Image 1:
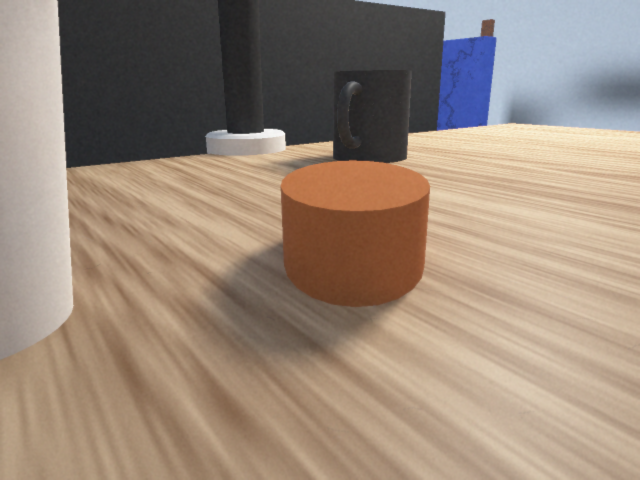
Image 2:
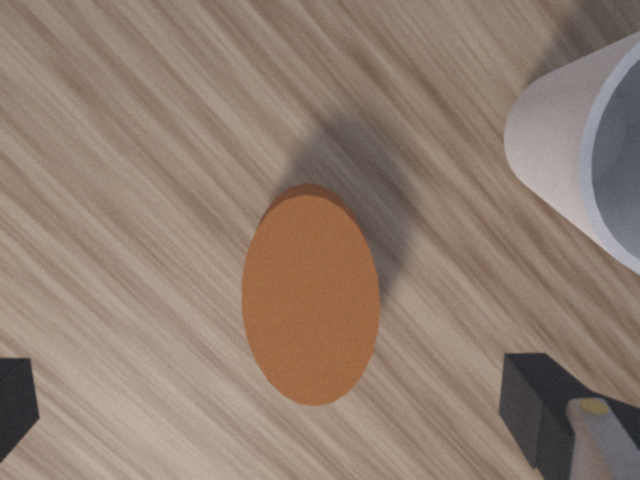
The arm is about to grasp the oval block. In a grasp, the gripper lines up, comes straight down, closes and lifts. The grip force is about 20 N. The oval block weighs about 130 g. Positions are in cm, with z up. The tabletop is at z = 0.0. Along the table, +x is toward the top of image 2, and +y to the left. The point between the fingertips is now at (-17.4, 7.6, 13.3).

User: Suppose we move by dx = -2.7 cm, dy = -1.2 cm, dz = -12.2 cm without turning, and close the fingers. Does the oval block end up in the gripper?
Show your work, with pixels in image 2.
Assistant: Open fingertips: (205, 301) and (429, 300)
Their height above the table: 1.1 cm
Way in: clear.
The fingers overlap it by 2.2 cm from their tips.
Width at the pads: 5.8 cm
Once gripped, the pads press on it head-on.
Weight: about 130 g
Center of mass: (311, 292), 0.6 cm horizontally from the middle of where it's gripped
The pads can hold that.
Answer: Yes.
